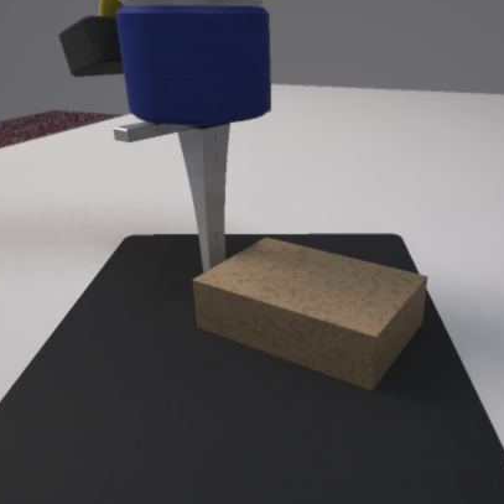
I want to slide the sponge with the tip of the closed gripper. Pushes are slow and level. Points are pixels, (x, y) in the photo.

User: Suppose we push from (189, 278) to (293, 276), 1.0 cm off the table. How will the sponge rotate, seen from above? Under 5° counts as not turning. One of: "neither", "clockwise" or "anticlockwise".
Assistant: clockwise
